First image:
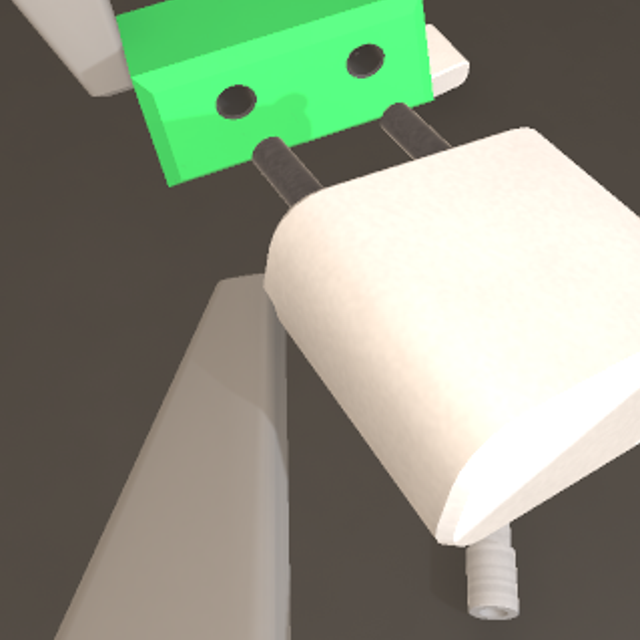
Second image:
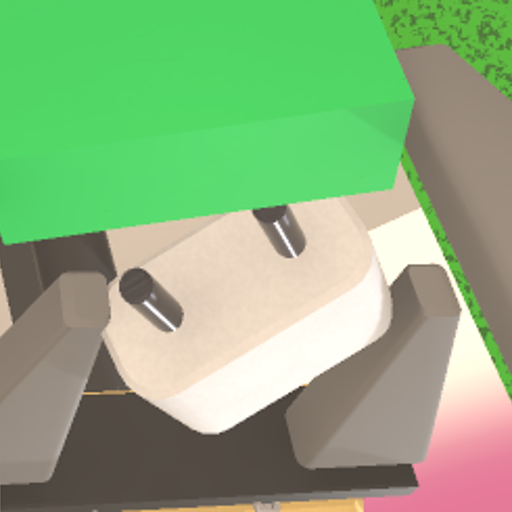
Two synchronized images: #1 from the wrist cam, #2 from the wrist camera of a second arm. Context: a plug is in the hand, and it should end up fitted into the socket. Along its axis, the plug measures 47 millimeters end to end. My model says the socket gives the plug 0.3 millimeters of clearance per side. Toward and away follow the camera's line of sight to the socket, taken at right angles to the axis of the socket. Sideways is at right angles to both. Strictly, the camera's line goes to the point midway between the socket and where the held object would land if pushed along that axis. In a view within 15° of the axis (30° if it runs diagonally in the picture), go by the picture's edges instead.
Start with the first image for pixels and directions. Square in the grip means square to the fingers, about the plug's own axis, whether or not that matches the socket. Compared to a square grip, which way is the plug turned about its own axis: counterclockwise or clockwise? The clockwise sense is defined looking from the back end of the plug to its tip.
clockwise
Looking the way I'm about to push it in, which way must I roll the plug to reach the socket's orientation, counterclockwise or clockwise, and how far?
Counterclockwise, 17°.
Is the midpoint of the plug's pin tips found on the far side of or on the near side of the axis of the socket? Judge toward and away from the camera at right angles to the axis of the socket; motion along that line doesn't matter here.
near side
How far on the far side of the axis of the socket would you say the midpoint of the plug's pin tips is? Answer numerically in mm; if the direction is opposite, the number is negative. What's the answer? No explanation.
-2.4
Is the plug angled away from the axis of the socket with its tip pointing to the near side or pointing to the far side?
near side
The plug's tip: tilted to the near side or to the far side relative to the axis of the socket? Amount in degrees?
near side, 10°
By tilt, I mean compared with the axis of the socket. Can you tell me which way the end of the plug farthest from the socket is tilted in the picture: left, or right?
Right
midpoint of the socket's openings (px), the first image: (301, 81)
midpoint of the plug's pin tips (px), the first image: (331, 130)
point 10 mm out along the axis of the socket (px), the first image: (322, 122)
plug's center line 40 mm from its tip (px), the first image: (554, 367)
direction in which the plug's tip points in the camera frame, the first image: [-0.54, -0.53, 0.66]
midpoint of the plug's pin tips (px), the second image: (201, 244)
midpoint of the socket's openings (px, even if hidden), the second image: (194, 163)
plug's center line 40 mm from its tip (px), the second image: (263, 322)
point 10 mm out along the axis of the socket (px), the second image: (196, 206)
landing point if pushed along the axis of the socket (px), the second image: (198, 182)
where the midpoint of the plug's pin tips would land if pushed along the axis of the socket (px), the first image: (298, 67)
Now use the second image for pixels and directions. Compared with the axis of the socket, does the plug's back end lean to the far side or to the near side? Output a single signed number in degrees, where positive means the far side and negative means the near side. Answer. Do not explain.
9
